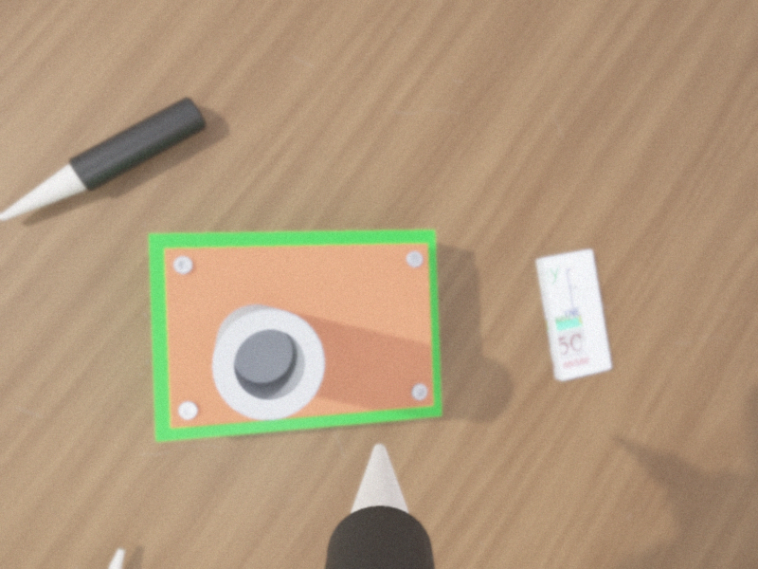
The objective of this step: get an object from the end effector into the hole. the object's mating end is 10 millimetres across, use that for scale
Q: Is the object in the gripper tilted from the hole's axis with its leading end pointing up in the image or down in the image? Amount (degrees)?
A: 11° up

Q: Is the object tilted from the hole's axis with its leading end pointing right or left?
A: Right

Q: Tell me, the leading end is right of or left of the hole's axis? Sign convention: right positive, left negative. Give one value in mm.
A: 15.6

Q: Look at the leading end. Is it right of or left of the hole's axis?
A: Right

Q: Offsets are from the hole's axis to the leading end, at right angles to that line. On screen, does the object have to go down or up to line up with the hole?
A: Up

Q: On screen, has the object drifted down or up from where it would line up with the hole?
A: Down
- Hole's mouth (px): (270, 364)
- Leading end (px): (379, 449)
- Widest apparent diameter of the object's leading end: 12 px
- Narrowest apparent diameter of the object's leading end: 11 px
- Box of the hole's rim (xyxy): [233, 329, 305, 400]
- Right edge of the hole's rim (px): (305, 363)
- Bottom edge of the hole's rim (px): (269, 400)
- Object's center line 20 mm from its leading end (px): (379, 512)
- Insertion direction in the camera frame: [-0.24, 0.01, 0.97]
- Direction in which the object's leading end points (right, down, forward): [0.00, -0.18, 0.98]

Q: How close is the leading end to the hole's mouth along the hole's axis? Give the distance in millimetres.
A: Unclear from nearly end-on: about 31 to 47 mm. A look from the side would help.
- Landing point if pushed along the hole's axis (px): (337, 407)
